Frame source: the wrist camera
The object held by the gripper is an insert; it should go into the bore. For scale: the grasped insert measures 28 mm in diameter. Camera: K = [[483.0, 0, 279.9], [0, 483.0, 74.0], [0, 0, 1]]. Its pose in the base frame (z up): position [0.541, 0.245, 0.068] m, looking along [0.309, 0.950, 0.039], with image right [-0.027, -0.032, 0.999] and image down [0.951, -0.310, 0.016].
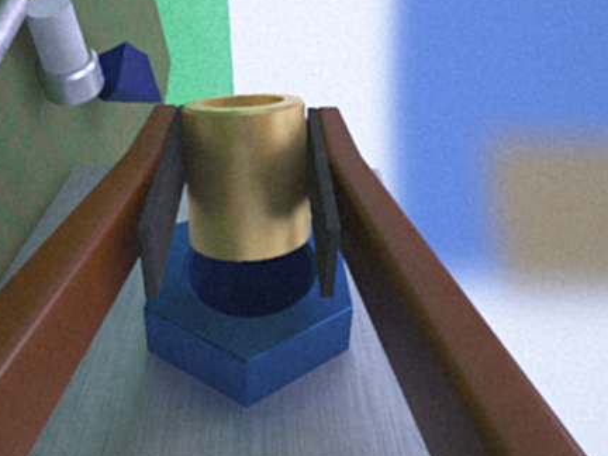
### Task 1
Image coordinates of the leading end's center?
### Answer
(250, 232)
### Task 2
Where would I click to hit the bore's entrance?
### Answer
(250, 262)
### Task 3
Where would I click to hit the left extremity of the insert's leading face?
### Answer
(190, 236)
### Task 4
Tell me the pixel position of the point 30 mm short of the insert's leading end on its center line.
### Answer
(243, 104)
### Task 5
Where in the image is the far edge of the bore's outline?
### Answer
(251, 222)
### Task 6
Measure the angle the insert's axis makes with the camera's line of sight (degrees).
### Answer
66.9 degrees
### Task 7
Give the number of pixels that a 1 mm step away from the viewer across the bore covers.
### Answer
3.1
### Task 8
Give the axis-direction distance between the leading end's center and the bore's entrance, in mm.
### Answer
8.6 mm
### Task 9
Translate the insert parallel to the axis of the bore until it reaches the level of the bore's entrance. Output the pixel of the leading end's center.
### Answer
(250, 261)
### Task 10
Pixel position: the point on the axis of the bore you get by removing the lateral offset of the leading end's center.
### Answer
(251, 233)
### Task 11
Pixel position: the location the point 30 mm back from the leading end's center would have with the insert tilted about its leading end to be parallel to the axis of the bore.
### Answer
(251, 116)
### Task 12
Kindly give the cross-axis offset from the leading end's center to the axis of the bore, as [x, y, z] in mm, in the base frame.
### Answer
[0.0, -0.4, 0.1]
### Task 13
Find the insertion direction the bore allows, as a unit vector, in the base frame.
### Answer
[1.00, 0.06, 0.00]
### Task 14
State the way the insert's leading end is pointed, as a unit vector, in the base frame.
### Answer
[0.97, -0.22, 0.07]
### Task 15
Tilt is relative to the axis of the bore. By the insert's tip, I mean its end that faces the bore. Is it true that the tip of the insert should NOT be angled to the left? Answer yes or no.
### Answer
no
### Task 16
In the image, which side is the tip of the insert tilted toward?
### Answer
Right
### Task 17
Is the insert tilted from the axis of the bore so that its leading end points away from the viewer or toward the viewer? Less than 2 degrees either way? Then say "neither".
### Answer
Toward
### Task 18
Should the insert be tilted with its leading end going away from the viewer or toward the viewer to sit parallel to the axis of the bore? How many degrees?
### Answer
Away, 16.5 degrees
